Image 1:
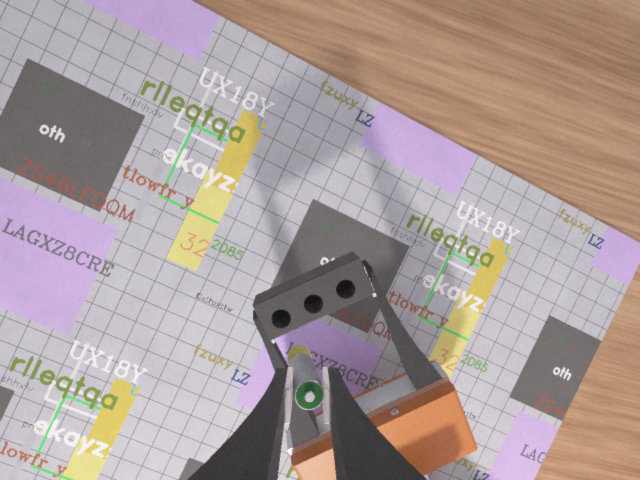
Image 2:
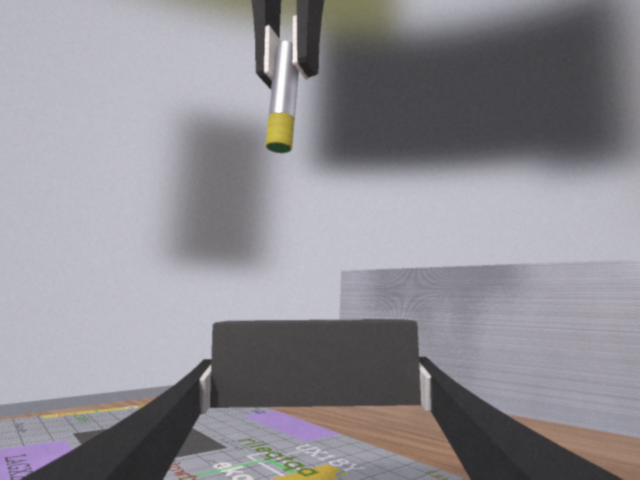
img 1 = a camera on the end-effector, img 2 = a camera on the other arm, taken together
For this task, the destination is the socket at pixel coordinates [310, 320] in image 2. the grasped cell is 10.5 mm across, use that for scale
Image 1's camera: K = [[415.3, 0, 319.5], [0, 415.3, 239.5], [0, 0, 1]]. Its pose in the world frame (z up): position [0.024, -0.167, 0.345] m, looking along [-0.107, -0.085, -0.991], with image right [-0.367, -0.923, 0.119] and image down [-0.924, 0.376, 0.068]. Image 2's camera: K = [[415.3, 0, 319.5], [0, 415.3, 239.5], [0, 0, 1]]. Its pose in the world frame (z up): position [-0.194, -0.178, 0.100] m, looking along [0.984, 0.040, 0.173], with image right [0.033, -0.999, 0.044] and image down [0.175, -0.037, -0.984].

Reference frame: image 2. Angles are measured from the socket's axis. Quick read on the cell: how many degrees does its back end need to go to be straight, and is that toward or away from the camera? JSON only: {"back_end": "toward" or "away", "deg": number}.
{"back_end": "toward", "deg": 2}
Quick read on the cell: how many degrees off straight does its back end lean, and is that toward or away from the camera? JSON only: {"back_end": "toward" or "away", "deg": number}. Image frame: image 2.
{"back_end": "away", "deg": 2}
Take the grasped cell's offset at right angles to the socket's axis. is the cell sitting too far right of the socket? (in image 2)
no
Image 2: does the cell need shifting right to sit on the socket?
yes
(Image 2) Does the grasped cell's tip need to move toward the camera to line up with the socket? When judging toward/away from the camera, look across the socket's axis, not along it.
No
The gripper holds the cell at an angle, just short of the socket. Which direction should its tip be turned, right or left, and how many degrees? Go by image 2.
Right, 5 degrees
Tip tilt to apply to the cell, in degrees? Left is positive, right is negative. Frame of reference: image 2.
-5°
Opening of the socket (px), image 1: (313, 304)
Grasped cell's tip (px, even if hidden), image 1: (299, 356)
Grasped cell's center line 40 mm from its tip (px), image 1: (308, 391)
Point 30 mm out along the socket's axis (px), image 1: (316, 318)
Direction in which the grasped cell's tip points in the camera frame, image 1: [-0.13, -0.03, 0.99]
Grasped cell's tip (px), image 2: (278, 148)
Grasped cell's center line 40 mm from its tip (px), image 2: (287, 57)
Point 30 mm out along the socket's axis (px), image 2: (310, 240)
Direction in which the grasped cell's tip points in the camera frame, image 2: [-0.07, 0.98, -0.20]
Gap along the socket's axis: 66.4 mm
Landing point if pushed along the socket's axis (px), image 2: (277, 321)
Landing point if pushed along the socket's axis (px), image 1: (296, 315)
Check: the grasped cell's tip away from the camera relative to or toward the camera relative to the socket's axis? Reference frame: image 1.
Away
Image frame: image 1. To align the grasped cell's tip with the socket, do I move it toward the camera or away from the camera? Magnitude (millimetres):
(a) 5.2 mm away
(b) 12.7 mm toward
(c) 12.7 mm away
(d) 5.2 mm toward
d
